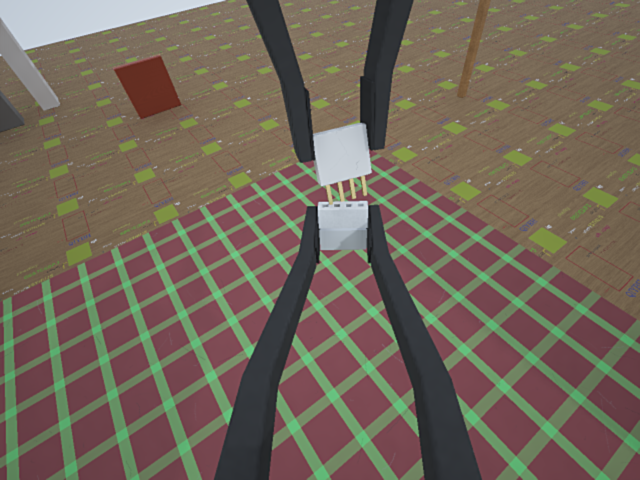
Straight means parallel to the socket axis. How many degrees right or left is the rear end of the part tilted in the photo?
9° left.
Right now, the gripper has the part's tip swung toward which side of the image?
Right
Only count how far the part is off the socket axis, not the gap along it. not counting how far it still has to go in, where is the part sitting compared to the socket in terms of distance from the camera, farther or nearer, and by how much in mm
nearer, 1.2 mm
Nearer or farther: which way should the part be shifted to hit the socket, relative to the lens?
Farther
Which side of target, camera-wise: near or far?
Near.
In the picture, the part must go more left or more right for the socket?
More left
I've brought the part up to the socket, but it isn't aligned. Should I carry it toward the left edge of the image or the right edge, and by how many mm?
The left edge, 2.3 mm
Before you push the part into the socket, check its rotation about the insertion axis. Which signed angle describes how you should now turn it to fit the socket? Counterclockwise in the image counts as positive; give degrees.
-18°
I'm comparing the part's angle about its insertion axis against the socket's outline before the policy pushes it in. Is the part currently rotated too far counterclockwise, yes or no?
Yes.
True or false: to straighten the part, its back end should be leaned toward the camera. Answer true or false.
true
